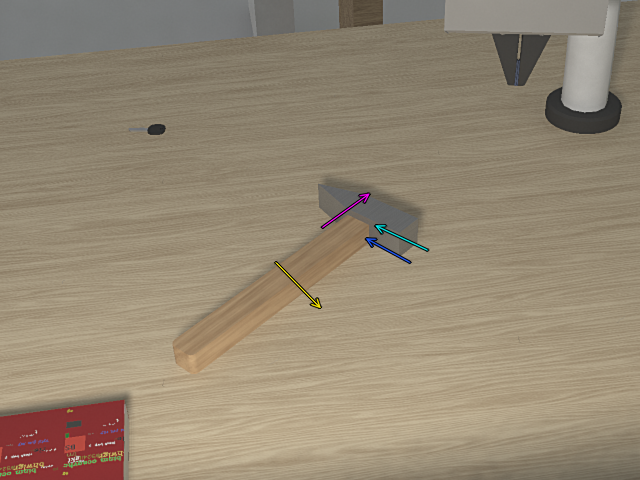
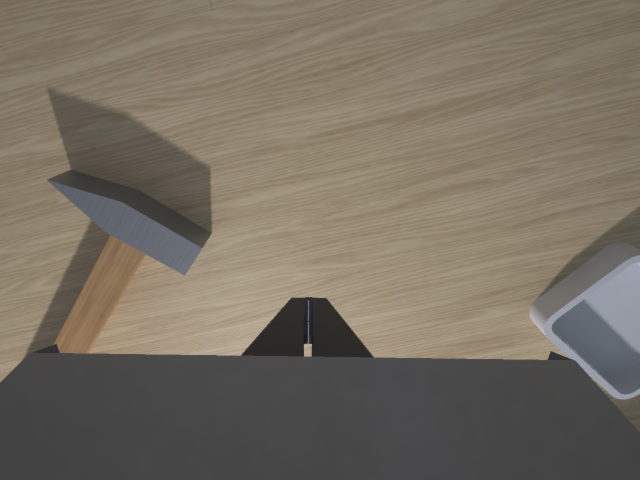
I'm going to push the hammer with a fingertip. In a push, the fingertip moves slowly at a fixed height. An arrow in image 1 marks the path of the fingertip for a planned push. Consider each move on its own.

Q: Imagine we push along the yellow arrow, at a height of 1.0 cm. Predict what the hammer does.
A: It slides, and turns counterclockwise by about 30° (seen from above).

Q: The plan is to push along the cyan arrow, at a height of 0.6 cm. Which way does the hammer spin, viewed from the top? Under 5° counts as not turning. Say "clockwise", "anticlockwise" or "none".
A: anticlockwise
